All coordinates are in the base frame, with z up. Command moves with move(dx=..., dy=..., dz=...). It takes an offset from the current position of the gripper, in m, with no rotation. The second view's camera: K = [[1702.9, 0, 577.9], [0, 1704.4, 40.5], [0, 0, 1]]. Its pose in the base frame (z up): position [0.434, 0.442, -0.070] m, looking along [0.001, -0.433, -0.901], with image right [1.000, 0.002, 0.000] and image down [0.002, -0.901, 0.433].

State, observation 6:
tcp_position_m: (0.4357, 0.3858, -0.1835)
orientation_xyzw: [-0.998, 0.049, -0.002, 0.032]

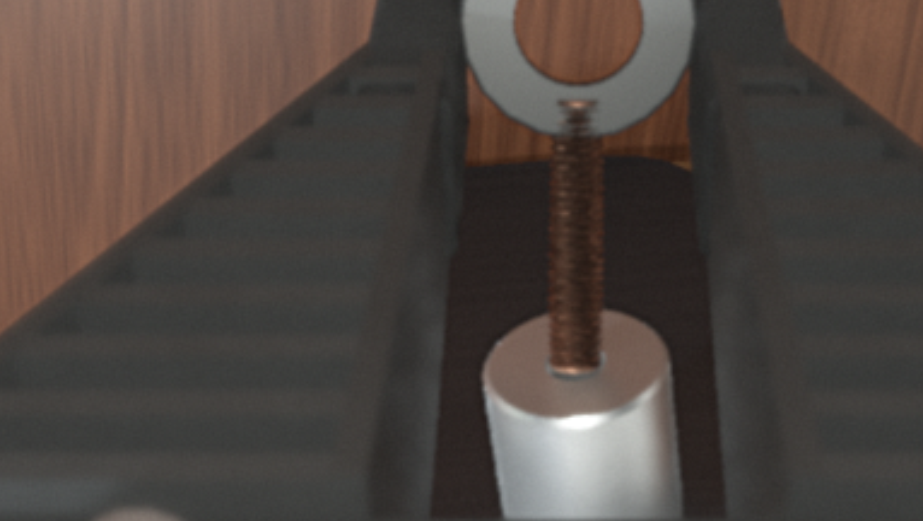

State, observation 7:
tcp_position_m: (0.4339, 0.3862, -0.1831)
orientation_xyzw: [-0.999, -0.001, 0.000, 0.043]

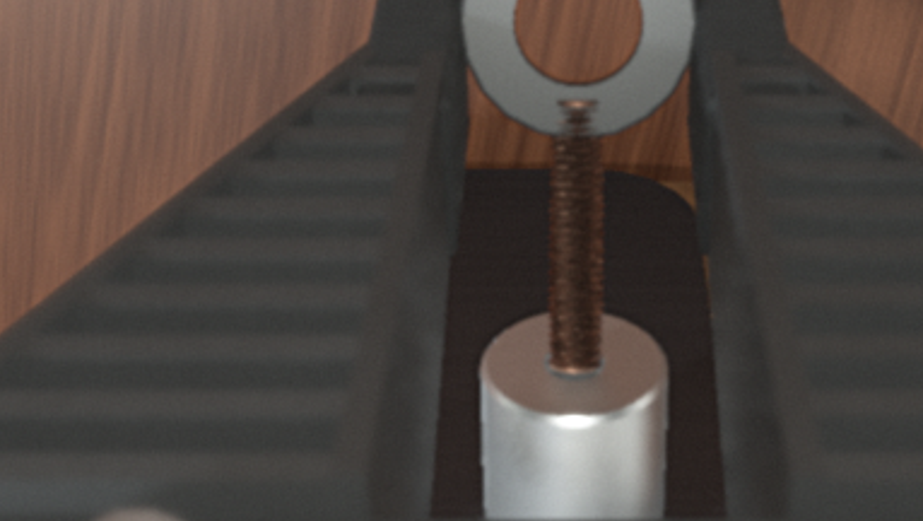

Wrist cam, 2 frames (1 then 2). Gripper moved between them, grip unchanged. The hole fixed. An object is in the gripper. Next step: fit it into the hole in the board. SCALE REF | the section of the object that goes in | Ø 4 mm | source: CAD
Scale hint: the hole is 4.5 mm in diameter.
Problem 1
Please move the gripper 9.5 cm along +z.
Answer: move(dx=0.0000, dy=0.0000, dz=0.0950)
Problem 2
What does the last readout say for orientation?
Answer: [-0.999, -0.001, 0.000, 0.043]
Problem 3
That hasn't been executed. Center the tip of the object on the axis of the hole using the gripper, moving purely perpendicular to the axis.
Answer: move(dx=-0.0001, dy=0.0000, dz=-0.0015)
